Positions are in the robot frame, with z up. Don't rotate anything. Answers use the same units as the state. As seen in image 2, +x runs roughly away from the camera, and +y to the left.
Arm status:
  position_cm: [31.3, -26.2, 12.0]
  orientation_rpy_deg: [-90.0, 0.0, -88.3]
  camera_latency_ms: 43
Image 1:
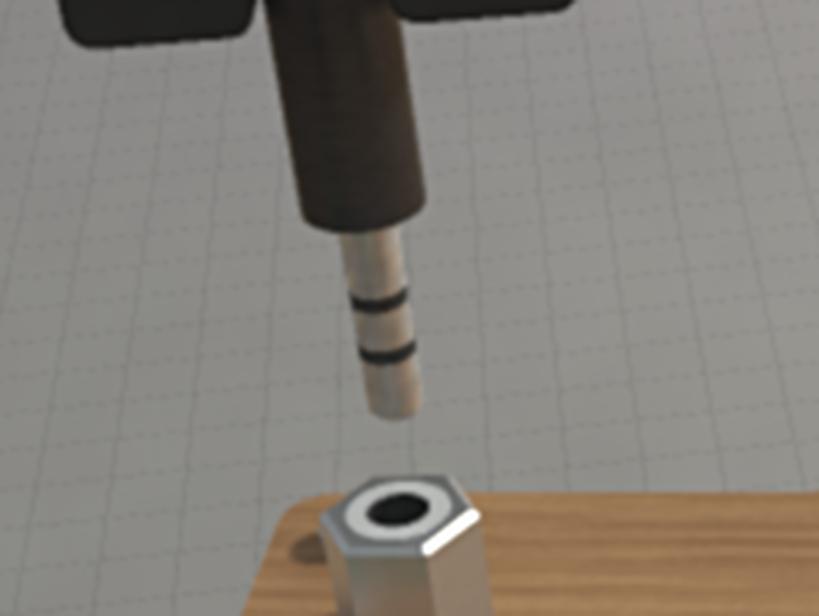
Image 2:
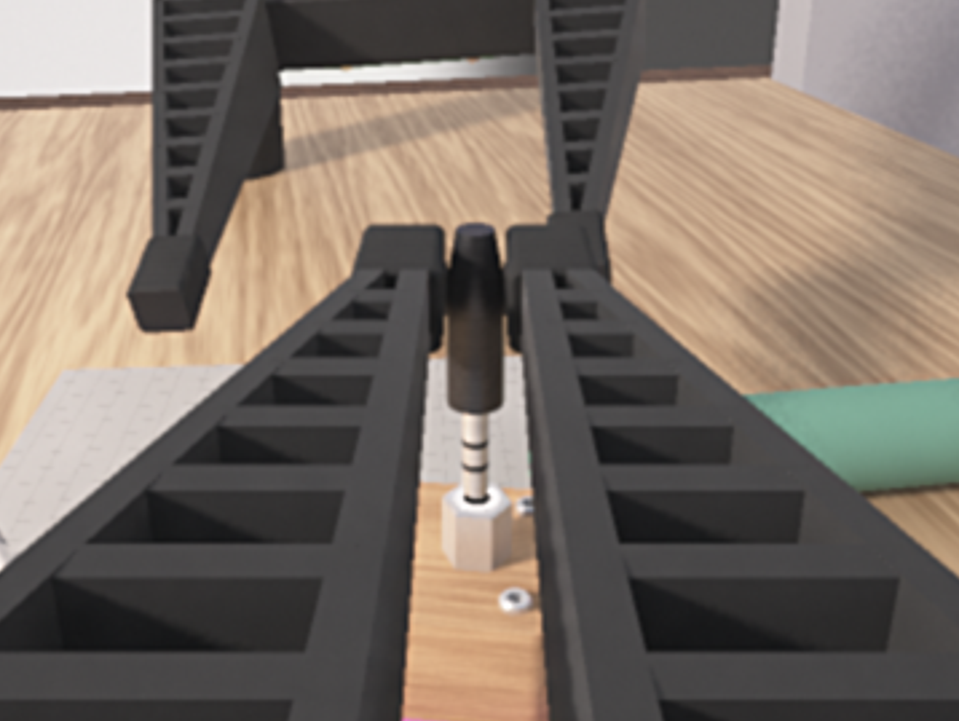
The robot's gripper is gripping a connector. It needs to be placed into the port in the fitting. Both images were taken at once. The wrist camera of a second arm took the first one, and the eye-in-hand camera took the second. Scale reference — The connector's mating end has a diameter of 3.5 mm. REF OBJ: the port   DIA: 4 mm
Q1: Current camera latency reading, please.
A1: 43 ms
